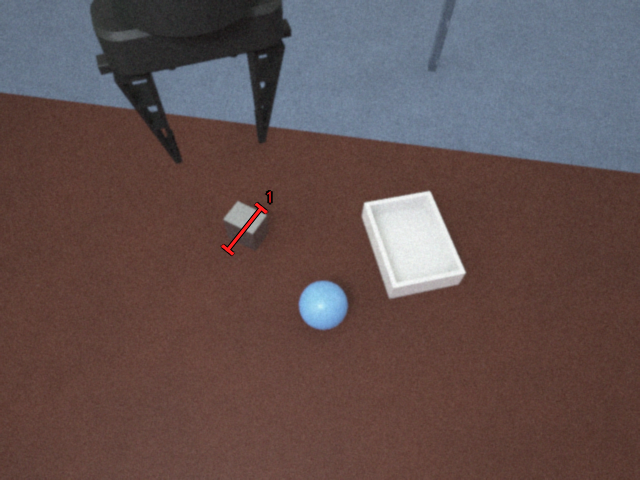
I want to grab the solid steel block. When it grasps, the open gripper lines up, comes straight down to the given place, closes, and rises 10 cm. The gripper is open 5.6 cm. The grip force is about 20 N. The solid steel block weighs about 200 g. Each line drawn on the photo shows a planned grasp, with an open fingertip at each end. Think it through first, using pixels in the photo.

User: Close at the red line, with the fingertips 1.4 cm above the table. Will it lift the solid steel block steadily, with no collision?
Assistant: Open fingertips: (227, 249) and (261, 208)
Way in: clear.
The fingers overlap it by 1.8 cm from their tips.
Width at the pads: 2.4 cm
Once gripped, the pads press on it head-on.
Weight: about 200 g
Center of mass: (246, 226), 0.1 cm horizontally from the middle of where it's gripped
The pads can hold that.
Answer: Yes
